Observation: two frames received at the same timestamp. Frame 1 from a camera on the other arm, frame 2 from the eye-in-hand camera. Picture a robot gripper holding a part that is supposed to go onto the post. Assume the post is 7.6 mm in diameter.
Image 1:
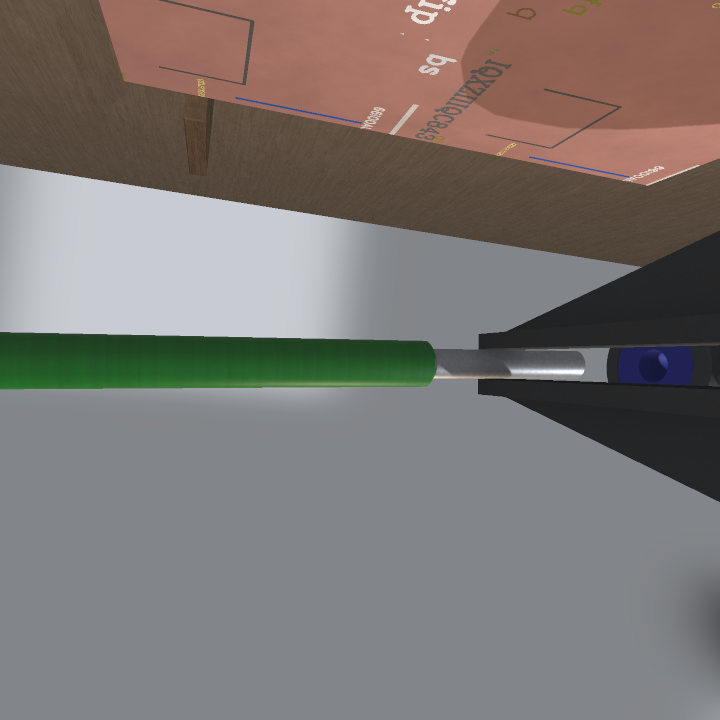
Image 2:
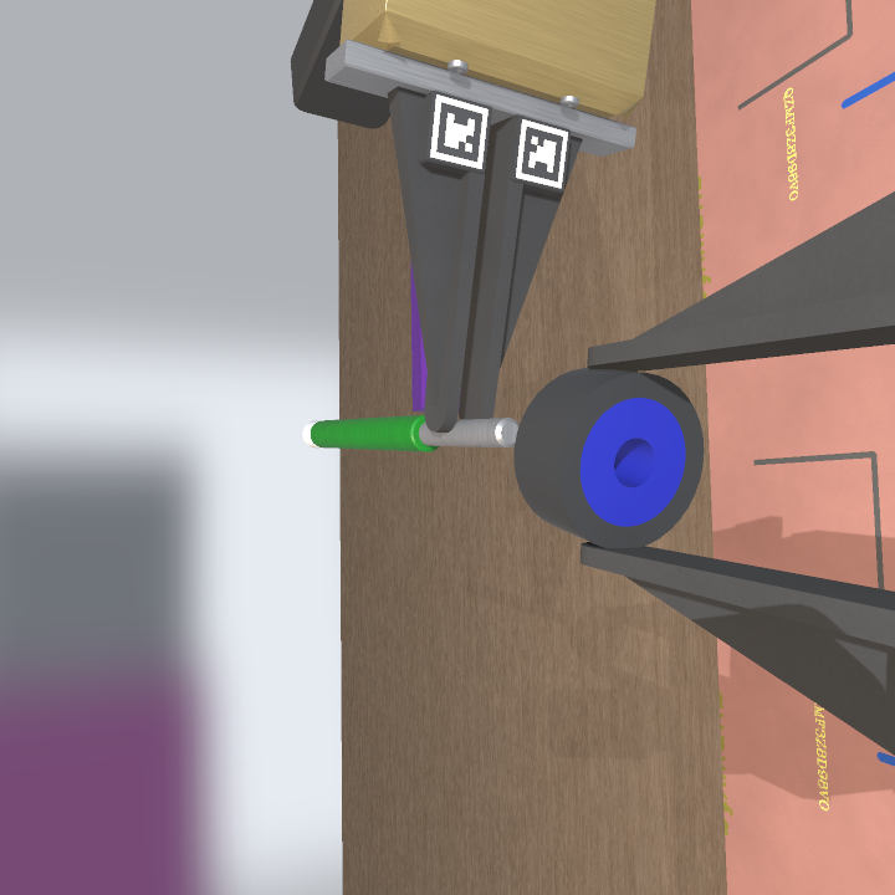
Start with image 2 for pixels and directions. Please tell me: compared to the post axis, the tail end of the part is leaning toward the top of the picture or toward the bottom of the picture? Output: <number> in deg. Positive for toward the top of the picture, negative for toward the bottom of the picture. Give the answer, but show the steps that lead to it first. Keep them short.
Leading end at [583, 449]
10 mm back along its center line: [611, 456]
If it were straight, that would be at [613, 450]
The difference has a component of 6.6 px toward the bottom of the picture
At about 4.88 px/mm, that's 6.6 / 4.88 = 1.4 mm
Its tail end leans asin(1.4 / 10) = 8° that way, so its leading end points toward the top of the picture
Answer: -8
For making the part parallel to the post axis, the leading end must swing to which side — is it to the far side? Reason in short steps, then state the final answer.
Leading end at [583, 449]
10 mm back along its center line: [611, 456]
If it were straight, that would be at [613, 450]
The difference has a component of 1.9 px to the near side
At about 3.81 px/mm, that's 1.9 / 3.81 = 0.5 mm
Its tail end leans asin(0.5 / 10) = 3° that way, so its leading end points to the far side
Answer: no
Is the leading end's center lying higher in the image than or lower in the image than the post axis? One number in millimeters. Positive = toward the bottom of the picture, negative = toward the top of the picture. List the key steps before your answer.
Leading end at [583, 449], post at [510, 432]
Gap along the axis ≈ 29.5 mm
Pushed straight on, it lands at [509, 447]
Its miss has a component of 14.9 px toward the bottom of the picture
Scale that way ≈ 3.98 px/mm
Offset = 14.9 / 3.98 = 3.7 mm
Answer: 3.7
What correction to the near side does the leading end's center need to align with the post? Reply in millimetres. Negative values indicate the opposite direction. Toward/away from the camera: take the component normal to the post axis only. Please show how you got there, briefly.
Image 2: leading end at [583, 449], post at [510, 432]
Image 1: leading end at [652, 366], post at [578, 364]
Let g be the gap along the axis, d the offset away from image 2's camera, and s the offset downward in image 2
s ≈ 3.7 mm
In image 2 it looks 15.7 mm out along the axis: 0.54 g + 0.84 d - 0.02 s = 15.7
In image 1 it looks 20.7 mm out along the axis: 0.78 g + 0.02 d - 0.63 s = 20.7
Solving: g = 29.5 mm, d = -0.2 mm
Answer: -0.2
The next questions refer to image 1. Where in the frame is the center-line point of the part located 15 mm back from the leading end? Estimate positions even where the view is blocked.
[685, 368]
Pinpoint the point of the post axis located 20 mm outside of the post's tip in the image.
[636, 365]
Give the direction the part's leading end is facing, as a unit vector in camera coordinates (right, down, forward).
[-0.89, -0.05, -0.45]
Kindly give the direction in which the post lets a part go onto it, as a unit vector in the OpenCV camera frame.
[-0.95, -0.01, -0.32]
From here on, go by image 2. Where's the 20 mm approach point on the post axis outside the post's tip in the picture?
[558, 432]
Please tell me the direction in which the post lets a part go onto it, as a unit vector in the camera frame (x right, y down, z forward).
[-0.47, -0.01, 0.88]
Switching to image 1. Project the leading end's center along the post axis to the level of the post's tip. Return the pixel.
[570, 365]
